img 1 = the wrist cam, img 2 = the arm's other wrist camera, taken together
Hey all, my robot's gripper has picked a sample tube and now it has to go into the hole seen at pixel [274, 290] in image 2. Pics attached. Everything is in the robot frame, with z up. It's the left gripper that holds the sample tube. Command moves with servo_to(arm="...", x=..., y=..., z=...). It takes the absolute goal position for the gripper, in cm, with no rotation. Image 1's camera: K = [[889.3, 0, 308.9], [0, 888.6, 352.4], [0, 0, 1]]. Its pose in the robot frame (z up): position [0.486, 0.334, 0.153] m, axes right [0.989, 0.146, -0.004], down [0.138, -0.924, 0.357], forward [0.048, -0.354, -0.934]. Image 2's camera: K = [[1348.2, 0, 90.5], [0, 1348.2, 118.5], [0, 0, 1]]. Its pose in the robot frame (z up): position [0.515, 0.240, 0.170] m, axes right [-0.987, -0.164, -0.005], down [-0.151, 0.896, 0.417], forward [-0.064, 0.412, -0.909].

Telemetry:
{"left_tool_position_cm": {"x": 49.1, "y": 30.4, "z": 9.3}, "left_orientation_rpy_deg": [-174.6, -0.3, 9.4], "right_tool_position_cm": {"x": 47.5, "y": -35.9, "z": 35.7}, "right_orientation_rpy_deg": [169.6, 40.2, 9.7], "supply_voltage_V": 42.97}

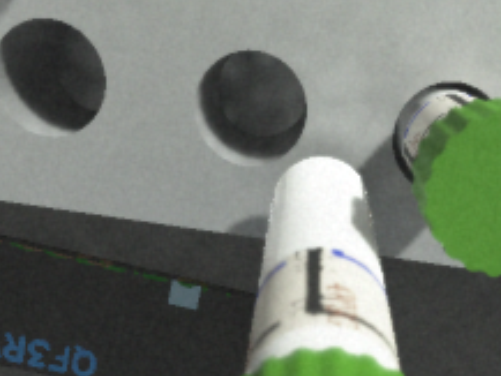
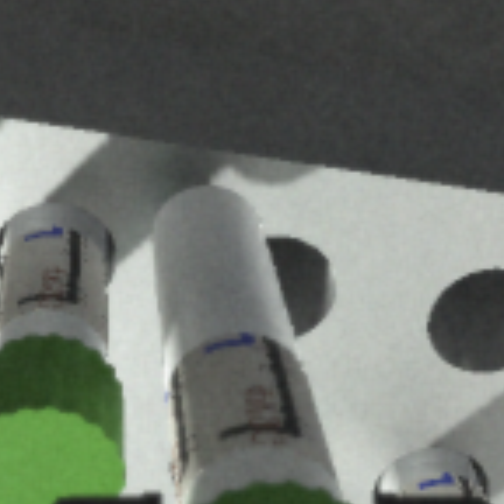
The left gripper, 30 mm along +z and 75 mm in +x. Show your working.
Now at {"x": 49.1, "y": 30.4, "z": 9.3}
Move by {"x": 7.5, "y": 0.0, "z": 3.0}
x: 49.1 + 7.5 = 56.6
y: 30.4 + 0.0 = 30.4
z: 9.3 + 3.0 = 12.3
Final answer: servo_to(arm="left", x=56.6, y=30.4, z=12.3)
